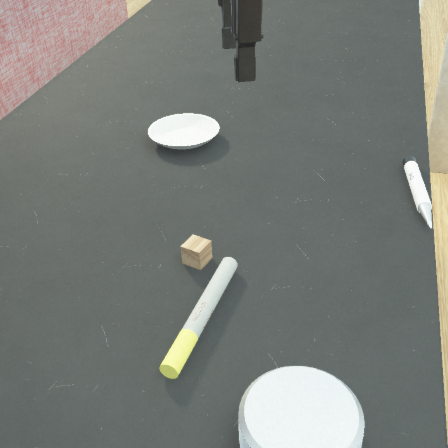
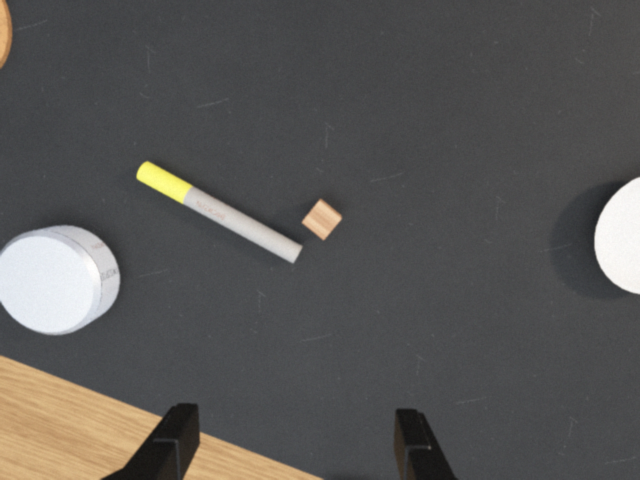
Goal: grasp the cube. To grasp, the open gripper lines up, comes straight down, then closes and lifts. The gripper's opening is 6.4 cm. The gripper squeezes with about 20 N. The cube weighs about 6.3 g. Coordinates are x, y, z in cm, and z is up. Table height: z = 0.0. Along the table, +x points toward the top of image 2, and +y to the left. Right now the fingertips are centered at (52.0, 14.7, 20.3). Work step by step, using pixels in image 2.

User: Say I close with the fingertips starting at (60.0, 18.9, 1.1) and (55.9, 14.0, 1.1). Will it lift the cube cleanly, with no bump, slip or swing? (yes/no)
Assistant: Open fingertips: (263, 172) and (324, 225)
Their height above the table: 1.1 cm
Way in: a finger hits the cube at (331, 221).
Answer: no
